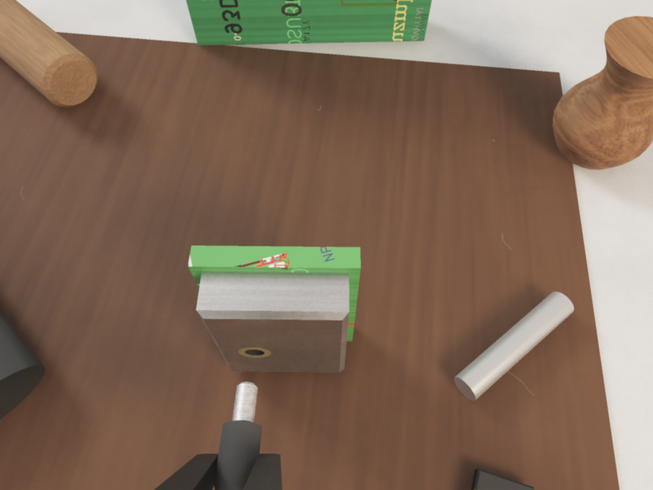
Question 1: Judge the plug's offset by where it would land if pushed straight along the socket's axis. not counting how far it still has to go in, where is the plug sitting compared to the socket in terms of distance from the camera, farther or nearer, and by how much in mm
nearer, 8 mm
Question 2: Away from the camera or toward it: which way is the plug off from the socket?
toward
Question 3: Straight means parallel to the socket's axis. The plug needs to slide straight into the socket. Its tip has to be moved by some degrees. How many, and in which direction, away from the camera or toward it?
5.4 degrees, toward the camera.
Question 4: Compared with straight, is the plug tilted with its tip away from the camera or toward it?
It's tilted with its tip away from the camera.
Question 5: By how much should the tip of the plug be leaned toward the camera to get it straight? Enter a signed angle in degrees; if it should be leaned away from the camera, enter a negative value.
5.4°
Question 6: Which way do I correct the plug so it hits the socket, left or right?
right
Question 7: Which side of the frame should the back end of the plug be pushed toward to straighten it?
Right
